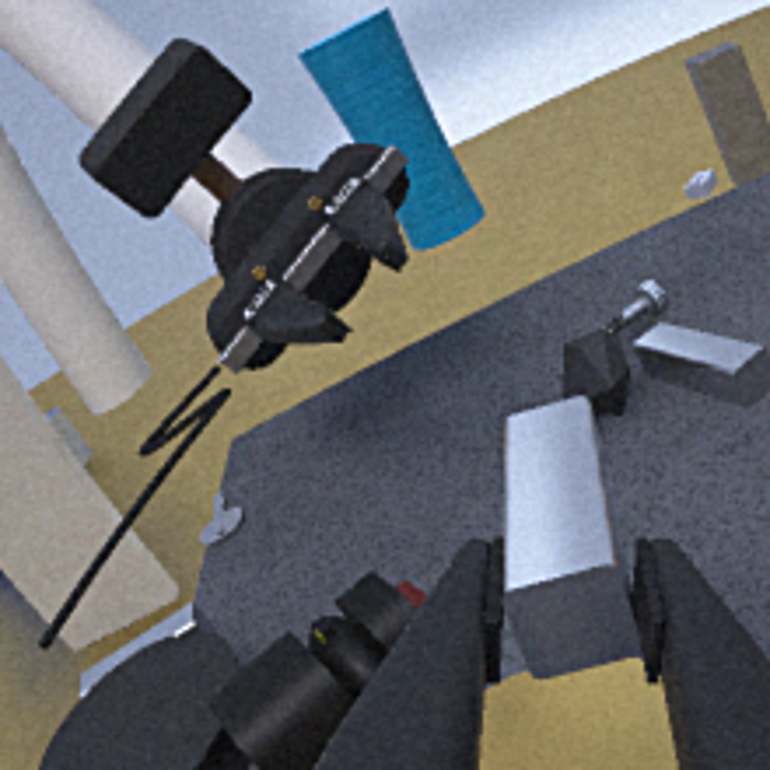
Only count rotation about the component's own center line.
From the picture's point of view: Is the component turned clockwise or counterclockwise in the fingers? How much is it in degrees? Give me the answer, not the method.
Counterclockwise, 17 degrees
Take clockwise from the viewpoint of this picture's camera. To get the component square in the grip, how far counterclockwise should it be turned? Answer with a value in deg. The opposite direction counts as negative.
-17
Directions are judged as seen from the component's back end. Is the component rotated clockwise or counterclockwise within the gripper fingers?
Counterclockwise
